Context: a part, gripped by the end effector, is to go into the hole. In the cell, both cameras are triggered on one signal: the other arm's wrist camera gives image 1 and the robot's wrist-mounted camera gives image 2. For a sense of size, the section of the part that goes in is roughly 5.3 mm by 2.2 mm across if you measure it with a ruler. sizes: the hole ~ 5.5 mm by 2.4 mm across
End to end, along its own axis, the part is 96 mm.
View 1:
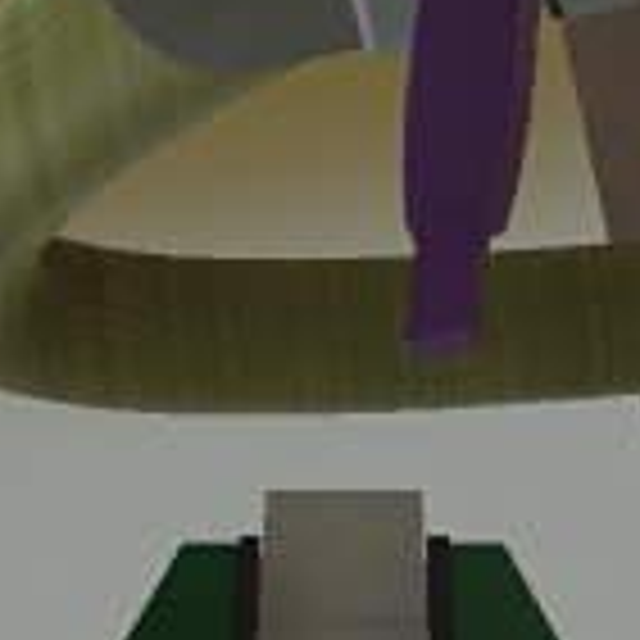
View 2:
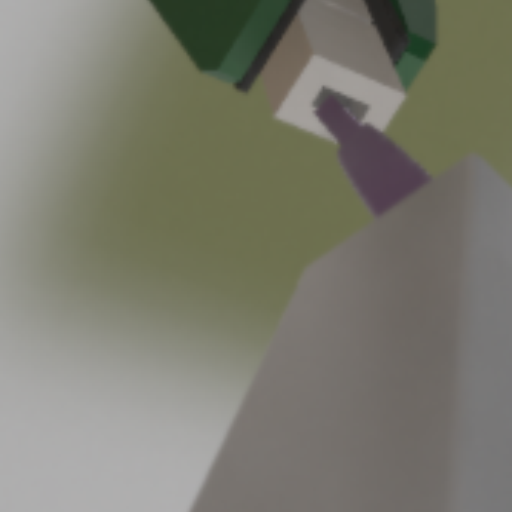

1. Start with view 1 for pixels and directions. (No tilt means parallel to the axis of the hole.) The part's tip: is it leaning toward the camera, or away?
away

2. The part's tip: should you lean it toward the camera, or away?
toward

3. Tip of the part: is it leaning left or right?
Left.

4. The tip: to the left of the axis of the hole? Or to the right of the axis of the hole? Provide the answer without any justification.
right

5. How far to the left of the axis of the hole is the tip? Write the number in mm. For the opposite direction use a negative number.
-7.3

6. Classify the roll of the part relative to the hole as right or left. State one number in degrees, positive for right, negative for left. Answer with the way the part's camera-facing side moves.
-18.1

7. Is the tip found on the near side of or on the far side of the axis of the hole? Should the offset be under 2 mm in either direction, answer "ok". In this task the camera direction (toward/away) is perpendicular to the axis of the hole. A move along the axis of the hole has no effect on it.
near side

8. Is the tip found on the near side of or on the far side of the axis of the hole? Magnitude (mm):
near side, 5.4 mm
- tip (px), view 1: (442, 345)
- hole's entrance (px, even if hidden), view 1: (344, 537)
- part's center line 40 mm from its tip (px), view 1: (477, 19)
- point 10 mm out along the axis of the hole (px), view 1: (345, 460)
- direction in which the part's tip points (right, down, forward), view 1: [-0.10, 0.74, -0.67]
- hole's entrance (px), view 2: (341, 105)
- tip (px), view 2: (342, 122)
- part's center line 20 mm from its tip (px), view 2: (403, 191)
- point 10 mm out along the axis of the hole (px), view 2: (362, 159)
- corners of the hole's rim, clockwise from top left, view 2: (323, 85), (371, 106), (358, 125), (310, 105)
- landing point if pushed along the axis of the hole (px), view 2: (307, 31)
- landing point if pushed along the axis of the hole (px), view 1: (449, 468)

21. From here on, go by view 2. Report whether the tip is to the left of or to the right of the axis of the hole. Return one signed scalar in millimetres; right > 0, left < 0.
-0.4
